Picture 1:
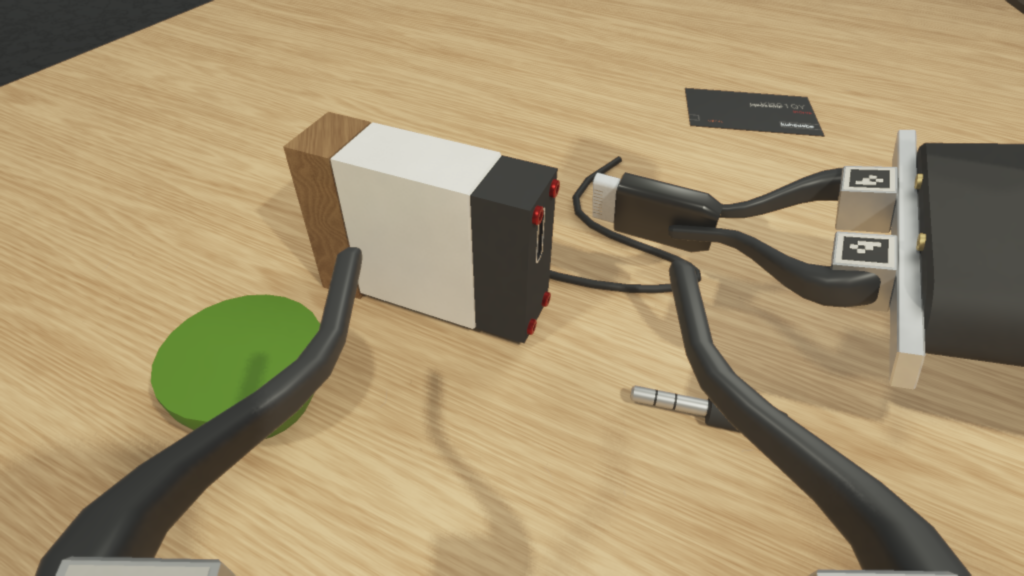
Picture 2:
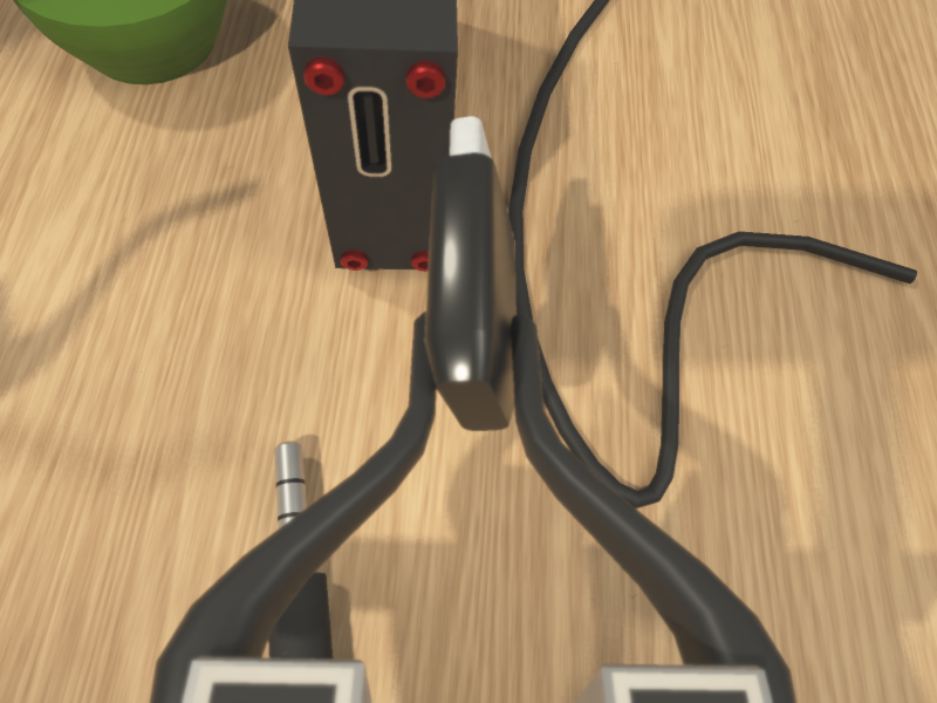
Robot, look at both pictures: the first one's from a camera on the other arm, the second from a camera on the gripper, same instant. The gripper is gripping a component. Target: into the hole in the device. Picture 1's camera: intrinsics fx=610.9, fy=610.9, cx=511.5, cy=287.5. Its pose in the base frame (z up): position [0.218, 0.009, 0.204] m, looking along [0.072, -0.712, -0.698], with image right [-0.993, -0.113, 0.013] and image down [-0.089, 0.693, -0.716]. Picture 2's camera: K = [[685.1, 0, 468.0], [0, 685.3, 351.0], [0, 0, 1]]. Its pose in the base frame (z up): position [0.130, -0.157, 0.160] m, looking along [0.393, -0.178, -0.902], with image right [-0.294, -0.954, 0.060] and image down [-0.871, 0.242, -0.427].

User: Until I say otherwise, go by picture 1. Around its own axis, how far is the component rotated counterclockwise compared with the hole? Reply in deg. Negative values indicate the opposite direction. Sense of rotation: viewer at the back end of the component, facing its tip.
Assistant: 15

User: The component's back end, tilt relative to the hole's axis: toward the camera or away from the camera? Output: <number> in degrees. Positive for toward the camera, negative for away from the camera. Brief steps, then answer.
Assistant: If it were straight, the component would be seen about 80° from end-on
It's seen about 78° from end-on
Its back end leans 80 - 78 = 2° toward the camera, so its tip points away from the camera
Final answer: 2

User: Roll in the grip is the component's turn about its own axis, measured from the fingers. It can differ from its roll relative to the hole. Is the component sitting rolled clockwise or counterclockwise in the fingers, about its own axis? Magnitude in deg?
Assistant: Counterclockwise, 15°

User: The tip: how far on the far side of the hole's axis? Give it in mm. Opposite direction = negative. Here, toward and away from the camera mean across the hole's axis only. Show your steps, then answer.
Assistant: Picture 1: tip at [594, 195], hole at [540, 236]
Picture 2: tip at [477, 162], hole at [371, 135]
Let g be the gap along the axis, d the offset away from picture 1's camera, and s the offset downward in picture 1
s ≈ -20.0 mm
In picture 1 it looks 16.2 mm out along the axis: 0.97 g + 0.24 d + 0.01 s = 16.2
In picture 2 it looks 19.0 mm across the axis (right is positive): 0.84 d - 0.54 s = 19.0
Solving: g = 14.5 mm, d = 9.8 mm
Final answer: 9.8

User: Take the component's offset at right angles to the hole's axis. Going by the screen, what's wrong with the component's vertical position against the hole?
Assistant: It's high

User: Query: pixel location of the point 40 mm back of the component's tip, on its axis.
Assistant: [697, 223]

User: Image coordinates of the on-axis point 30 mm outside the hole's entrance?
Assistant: [616, 256]

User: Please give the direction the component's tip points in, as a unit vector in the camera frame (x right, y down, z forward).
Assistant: [-0.91, -0.30, 0.29]

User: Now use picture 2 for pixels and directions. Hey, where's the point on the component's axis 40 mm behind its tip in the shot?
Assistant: [475, 367]

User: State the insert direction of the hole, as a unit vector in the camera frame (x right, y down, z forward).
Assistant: [-0.02, -0.90, 0.43]

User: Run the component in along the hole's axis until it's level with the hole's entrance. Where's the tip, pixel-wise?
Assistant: [475, 101]

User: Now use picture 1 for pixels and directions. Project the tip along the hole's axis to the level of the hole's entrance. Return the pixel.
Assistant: [559, 187]
